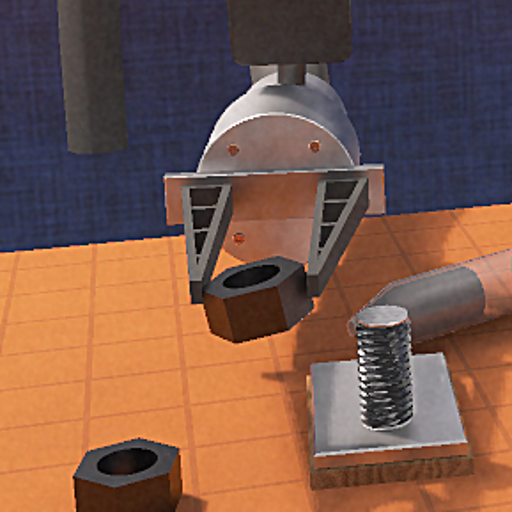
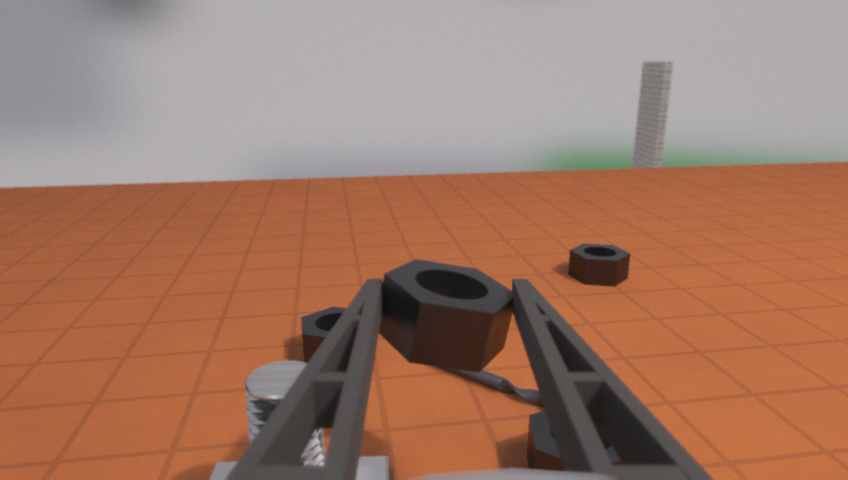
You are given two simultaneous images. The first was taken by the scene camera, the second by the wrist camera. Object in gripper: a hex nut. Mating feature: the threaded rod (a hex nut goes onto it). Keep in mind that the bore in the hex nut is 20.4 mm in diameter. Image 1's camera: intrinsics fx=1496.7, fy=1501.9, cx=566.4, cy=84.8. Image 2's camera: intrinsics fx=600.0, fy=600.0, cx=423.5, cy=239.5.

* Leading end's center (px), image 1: (263, 321)
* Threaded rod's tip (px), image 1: (382, 314)
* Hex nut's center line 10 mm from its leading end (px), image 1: (256, 295)
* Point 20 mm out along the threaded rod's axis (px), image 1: (380, 262)
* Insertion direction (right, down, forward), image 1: [0.01, 0.98, 0.22]
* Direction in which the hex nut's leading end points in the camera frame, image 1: [0.19, 0.95, 0.24]
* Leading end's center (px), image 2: (439, 339)
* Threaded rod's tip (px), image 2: (282, 377)
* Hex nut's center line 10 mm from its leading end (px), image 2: (446, 307)
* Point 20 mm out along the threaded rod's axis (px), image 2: (276, 306)
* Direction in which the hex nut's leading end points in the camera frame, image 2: [-0.18, 0.94, 0.29]
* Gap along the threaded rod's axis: 4.7 mm
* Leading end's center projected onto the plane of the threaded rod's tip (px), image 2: (439, 354)
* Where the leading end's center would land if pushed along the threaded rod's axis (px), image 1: (263, 333)

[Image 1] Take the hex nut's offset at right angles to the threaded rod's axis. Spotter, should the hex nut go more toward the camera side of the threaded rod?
No

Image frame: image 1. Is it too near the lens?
Yes

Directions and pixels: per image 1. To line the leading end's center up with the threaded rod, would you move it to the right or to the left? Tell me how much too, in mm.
42.2 mm right

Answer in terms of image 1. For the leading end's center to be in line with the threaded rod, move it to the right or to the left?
Right

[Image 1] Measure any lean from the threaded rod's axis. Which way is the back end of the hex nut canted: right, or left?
It's canted left.

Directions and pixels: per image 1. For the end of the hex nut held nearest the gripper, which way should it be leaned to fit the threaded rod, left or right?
right

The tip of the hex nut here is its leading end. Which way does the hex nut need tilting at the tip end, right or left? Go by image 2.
Right

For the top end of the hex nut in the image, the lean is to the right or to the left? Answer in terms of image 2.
right
